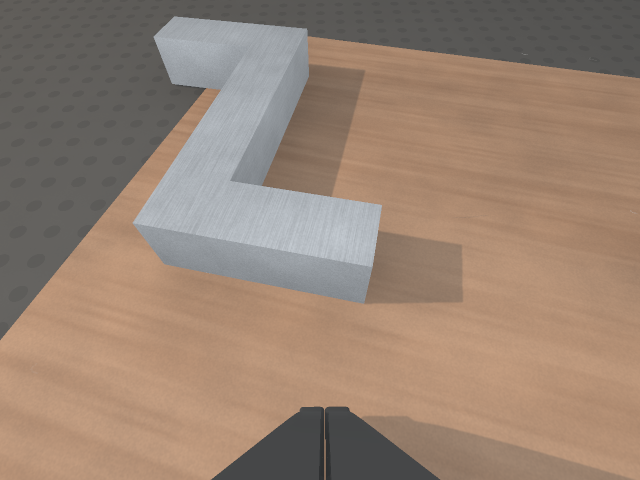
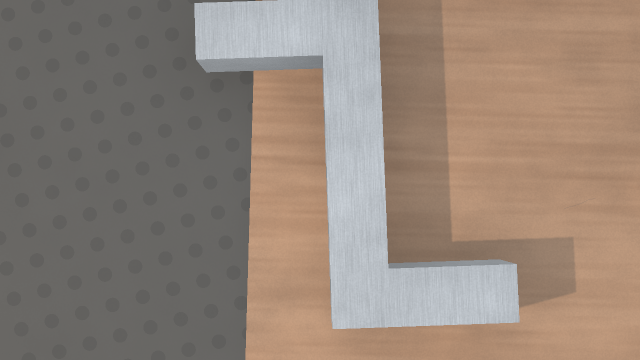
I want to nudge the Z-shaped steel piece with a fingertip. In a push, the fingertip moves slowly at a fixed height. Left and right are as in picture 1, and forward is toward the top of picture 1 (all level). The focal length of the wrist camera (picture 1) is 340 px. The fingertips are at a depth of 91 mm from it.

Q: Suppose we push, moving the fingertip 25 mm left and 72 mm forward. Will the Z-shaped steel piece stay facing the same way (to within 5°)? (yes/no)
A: yes
